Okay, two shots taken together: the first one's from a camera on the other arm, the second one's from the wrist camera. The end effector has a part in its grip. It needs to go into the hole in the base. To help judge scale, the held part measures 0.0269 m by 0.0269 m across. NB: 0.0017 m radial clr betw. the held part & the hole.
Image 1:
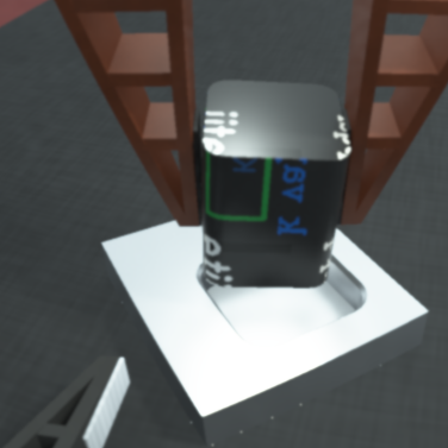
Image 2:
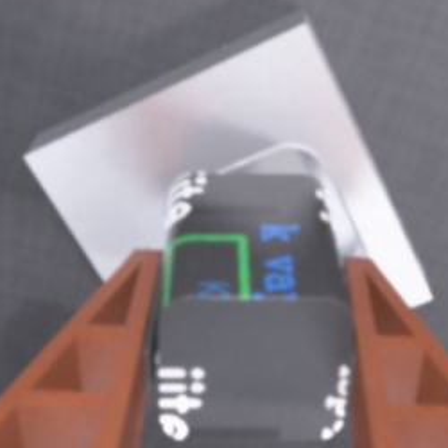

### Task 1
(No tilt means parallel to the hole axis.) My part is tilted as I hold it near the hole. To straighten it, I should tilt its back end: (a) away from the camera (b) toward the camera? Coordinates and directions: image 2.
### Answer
b
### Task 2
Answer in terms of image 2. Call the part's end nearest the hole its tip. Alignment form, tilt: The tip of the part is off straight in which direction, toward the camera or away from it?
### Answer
The tip is off straight by 5.3° toward the camera.
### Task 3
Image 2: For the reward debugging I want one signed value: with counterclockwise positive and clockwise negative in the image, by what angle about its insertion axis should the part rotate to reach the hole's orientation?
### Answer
27.7°
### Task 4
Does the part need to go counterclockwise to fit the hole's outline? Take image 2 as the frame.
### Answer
Yes
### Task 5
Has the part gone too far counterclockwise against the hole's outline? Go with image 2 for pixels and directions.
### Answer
No
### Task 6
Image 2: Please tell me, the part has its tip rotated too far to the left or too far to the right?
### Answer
Too far to the left.
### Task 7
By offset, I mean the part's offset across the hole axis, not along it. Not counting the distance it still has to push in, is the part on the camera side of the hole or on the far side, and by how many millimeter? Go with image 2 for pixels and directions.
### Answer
On the camera side, 4.2 mm.
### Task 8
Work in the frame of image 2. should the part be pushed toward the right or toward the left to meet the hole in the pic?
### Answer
toward the right
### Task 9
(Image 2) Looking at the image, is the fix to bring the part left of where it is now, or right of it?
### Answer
The fix is to bring it right.
